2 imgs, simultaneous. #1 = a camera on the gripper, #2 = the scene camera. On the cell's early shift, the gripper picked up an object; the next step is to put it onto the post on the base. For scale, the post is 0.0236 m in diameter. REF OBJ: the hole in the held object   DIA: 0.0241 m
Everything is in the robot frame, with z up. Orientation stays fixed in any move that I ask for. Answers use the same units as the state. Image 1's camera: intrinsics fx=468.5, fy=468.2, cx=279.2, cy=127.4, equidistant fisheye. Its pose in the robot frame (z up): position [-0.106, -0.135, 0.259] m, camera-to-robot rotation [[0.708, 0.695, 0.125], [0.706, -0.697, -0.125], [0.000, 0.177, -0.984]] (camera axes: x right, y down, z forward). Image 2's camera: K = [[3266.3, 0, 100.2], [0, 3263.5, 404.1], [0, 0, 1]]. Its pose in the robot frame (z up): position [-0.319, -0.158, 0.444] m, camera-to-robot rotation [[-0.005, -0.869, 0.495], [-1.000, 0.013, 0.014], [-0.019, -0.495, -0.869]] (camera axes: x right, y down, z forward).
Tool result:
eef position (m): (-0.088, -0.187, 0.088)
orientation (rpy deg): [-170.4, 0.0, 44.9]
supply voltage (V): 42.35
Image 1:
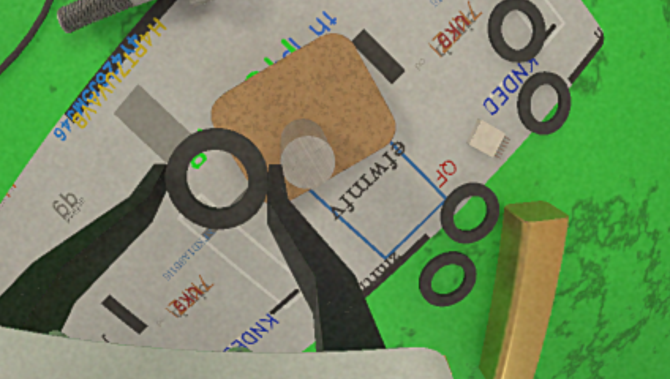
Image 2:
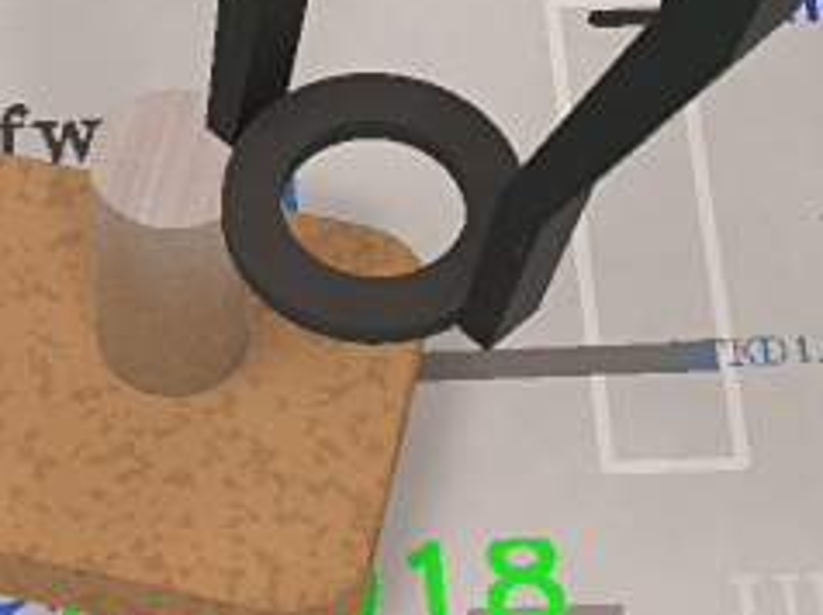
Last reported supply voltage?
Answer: 42.35 V
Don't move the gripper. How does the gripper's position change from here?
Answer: (0.000, 0.000, 0.000)
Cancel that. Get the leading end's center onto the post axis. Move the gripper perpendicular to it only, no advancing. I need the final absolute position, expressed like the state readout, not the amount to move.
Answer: (-0.063, -0.162, 0.088)
